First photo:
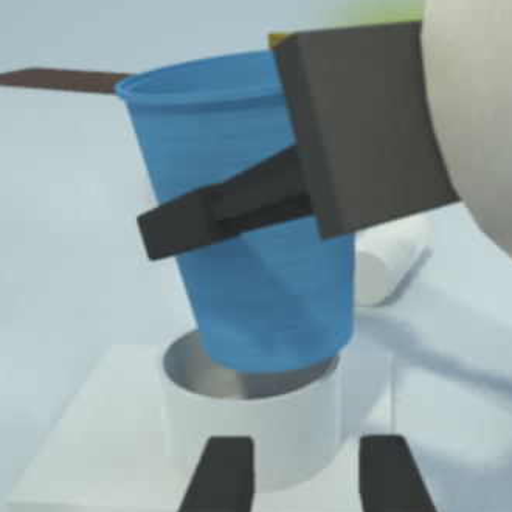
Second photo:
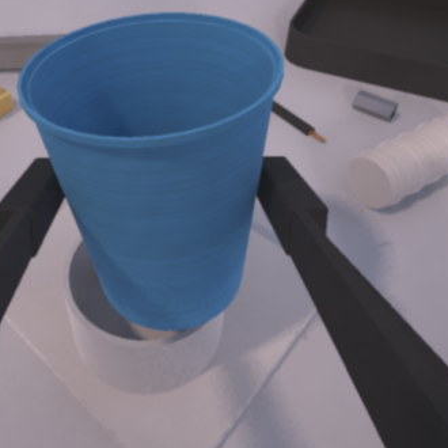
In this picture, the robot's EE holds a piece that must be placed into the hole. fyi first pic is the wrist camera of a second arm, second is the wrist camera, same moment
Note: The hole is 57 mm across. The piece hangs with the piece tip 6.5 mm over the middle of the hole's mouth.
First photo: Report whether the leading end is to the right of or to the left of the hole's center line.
right

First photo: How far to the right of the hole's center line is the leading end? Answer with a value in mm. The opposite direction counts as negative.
10.4

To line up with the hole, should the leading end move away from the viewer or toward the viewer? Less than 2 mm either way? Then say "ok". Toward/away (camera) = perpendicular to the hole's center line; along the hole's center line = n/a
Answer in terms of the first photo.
ok
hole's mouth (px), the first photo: [248, 355]
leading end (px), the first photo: [278, 334]
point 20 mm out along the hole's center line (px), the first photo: [244, 300]
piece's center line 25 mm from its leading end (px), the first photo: [268, 263]
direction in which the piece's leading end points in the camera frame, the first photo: [0.11, 0.84, 0.54]
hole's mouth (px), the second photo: [145, 267]
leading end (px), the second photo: [171, 266]
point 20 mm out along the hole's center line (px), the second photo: [144, 232]
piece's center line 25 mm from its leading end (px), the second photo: [166, 217]
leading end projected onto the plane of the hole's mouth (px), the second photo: [171, 277]
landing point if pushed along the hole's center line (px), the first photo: [279, 351]
